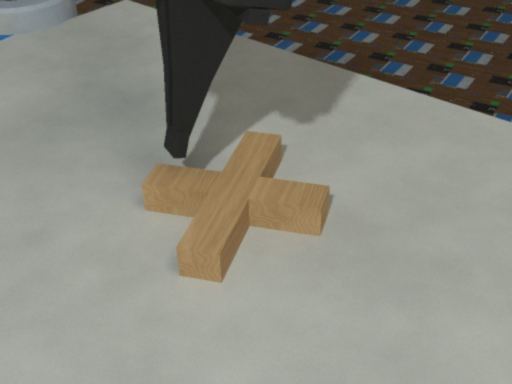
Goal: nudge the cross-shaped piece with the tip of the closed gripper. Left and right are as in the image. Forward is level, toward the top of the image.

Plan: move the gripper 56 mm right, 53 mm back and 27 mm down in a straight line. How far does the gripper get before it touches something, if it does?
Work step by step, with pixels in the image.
Path of the gripper's tip: (174, 152) to (290, 258)
Height above the table: 25 mm to -2 mm
After 24 mm, a finger hits the cross-shaped piece at (206, 175).
Answer: About 24 mm
